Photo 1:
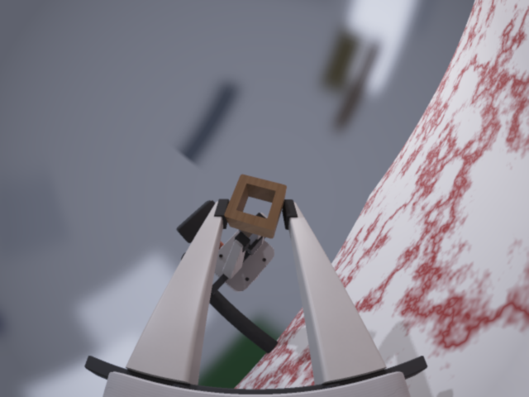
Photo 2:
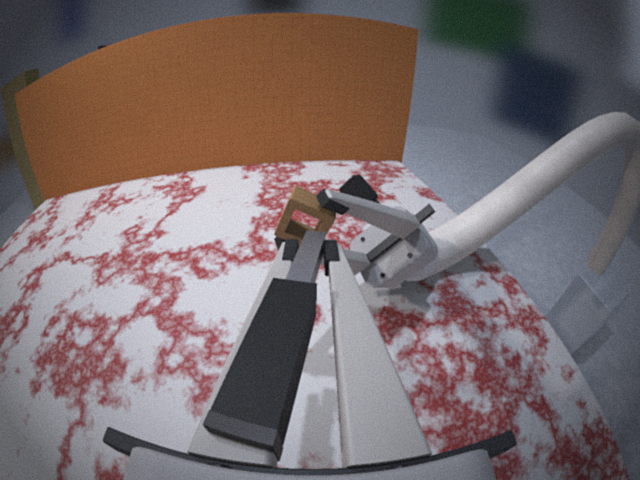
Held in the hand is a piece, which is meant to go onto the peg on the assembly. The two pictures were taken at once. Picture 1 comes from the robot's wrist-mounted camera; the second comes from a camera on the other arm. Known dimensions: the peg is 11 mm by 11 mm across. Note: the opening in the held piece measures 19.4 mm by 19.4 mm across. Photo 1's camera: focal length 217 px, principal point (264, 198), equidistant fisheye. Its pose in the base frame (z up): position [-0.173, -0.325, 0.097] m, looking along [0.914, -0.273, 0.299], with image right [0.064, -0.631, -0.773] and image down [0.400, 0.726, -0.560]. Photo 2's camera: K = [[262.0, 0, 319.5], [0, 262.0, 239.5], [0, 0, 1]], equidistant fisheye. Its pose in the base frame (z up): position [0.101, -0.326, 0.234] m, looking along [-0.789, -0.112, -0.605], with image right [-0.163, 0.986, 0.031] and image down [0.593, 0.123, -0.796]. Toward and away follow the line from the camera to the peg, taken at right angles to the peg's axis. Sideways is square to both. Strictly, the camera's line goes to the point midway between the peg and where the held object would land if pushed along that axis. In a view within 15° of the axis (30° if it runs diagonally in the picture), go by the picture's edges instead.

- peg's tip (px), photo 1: (248, 227)
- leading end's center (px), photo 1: (257, 212)
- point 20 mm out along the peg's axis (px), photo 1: (247, 221)
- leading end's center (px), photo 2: (303, 227)
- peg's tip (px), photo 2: (315, 239)
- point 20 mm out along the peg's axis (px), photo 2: (321, 224)
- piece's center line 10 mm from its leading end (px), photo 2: (305, 218)
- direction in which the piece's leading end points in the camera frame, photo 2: [-0.09, 0.59, -0.80]
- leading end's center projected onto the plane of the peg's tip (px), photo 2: (298, 237)
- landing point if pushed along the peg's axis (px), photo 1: (257, 217)
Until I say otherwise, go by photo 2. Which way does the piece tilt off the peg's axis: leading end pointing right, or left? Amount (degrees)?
6.3° right
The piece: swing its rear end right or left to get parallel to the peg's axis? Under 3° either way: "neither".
right
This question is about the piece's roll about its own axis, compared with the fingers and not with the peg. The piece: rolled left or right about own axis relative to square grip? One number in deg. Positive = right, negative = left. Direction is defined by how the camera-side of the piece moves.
-17.1
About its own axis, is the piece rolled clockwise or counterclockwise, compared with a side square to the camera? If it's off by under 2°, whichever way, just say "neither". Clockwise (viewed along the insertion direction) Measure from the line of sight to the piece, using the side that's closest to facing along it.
counterclockwise
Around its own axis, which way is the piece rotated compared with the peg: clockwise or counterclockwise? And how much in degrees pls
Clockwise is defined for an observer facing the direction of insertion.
23.6° counterclockwise
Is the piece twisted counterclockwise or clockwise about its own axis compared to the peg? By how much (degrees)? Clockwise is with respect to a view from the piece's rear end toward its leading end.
23.6° counterclockwise
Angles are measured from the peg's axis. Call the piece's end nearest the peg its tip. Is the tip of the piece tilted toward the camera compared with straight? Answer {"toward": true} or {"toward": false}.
{"toward": false}
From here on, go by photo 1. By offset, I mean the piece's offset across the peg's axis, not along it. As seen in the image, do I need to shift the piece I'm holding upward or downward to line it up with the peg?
downward
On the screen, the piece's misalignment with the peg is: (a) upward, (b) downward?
(a) upward
